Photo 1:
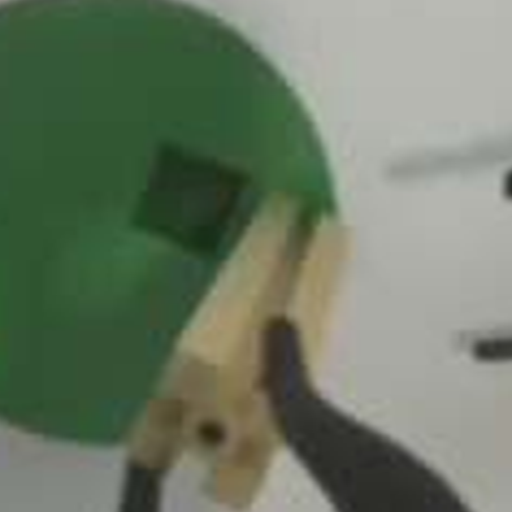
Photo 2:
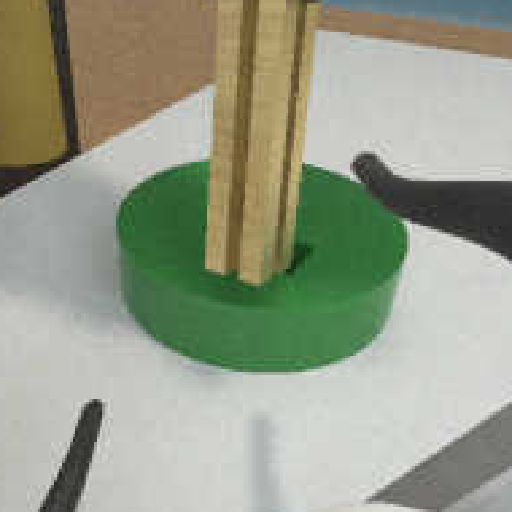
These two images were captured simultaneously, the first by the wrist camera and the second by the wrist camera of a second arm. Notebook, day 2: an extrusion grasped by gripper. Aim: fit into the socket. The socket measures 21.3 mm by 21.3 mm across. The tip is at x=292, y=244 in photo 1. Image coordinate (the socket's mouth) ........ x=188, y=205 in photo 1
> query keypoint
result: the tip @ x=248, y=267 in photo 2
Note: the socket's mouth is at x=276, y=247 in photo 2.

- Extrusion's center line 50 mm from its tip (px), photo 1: x=258, y=325
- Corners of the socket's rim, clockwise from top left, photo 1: x=163, y=145, x=248, y=180, x=212, y=261, x=129, y=228
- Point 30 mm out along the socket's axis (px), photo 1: x=188, y=240
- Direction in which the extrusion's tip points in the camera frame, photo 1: [0.20, -0.38, 0.90]
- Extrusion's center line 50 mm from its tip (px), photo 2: x=261, y=107
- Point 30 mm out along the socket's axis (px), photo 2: x=285, y=171
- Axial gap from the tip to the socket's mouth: 7 mm
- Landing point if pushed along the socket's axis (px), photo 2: x=247, y=284
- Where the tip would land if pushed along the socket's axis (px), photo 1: x=289, y=236

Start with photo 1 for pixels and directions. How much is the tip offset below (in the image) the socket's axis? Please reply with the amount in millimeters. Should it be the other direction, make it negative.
+8

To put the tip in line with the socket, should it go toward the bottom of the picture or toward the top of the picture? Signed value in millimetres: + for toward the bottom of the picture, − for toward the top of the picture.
-8

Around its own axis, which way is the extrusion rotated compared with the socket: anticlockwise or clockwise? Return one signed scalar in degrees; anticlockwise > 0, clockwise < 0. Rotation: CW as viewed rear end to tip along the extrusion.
-2

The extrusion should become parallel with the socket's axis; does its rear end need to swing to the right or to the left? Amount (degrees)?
Right, 13 deg

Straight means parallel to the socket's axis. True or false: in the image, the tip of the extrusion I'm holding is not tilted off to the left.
True

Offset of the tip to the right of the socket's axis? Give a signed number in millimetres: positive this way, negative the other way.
+24

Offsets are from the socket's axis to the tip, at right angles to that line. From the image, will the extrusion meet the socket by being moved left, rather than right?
Yes

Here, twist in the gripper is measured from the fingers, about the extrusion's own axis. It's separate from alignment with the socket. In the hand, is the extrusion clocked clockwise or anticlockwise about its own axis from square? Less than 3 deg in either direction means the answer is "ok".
Anticlockwise

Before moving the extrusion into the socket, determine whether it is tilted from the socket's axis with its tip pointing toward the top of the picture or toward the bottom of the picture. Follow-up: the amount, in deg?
Up, 1 deg

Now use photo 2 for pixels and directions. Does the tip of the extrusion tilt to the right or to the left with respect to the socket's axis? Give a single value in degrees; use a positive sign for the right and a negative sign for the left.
+1

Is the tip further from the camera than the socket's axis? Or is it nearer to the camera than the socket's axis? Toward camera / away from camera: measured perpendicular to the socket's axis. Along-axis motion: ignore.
Nearer

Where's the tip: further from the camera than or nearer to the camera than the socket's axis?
Nearer

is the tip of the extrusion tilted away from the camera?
no

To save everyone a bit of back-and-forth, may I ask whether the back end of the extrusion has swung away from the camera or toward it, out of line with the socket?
Away
